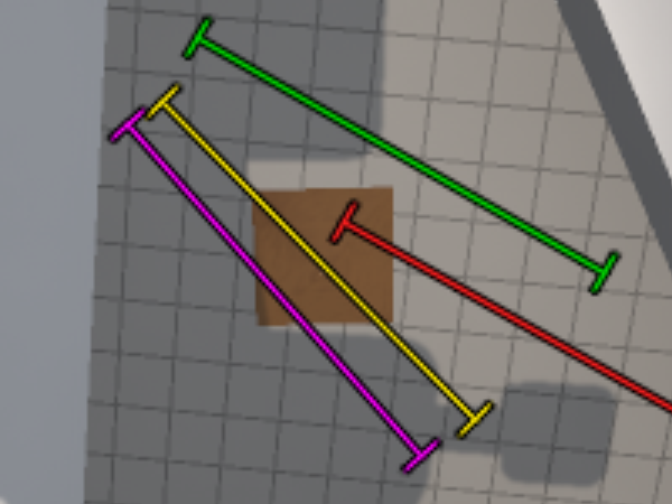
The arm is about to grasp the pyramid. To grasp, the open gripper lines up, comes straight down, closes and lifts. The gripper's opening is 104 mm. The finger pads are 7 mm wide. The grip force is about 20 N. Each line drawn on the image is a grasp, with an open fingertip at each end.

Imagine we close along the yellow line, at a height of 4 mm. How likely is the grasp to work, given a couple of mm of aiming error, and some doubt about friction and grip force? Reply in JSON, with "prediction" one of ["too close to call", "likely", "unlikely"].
{"prediction": "unlikely"}
